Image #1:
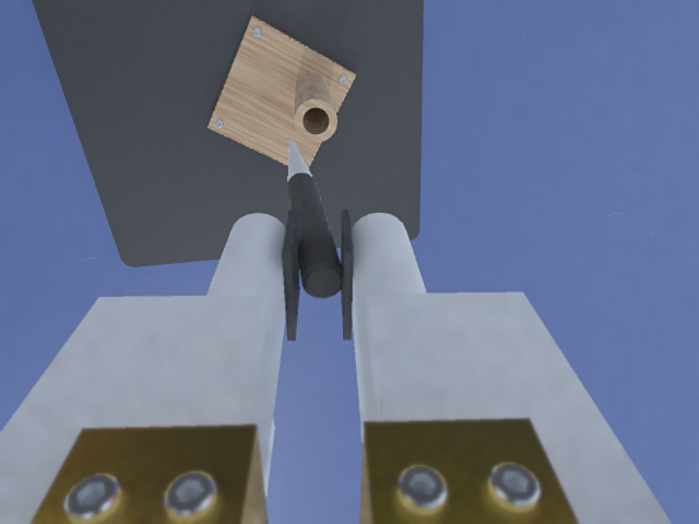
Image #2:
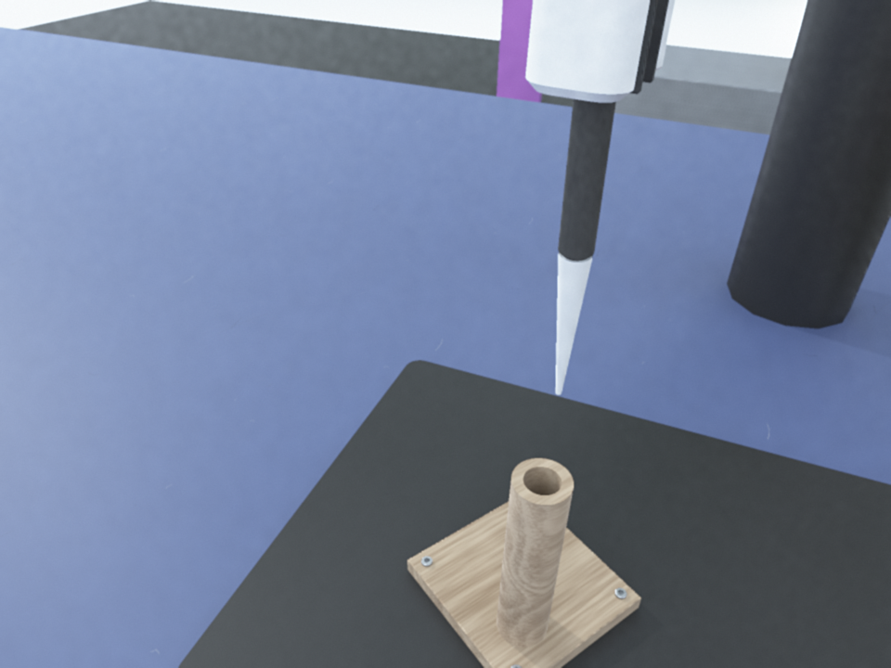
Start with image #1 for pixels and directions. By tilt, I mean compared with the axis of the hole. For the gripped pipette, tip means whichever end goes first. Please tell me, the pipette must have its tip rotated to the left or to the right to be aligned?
To the right.
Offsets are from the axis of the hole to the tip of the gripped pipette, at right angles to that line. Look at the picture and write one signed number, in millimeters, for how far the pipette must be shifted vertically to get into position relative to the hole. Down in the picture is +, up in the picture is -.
-1 mm
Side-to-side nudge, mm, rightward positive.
10 mm
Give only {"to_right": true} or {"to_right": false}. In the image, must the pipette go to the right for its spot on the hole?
{"to_right": true}
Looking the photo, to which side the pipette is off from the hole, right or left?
Left
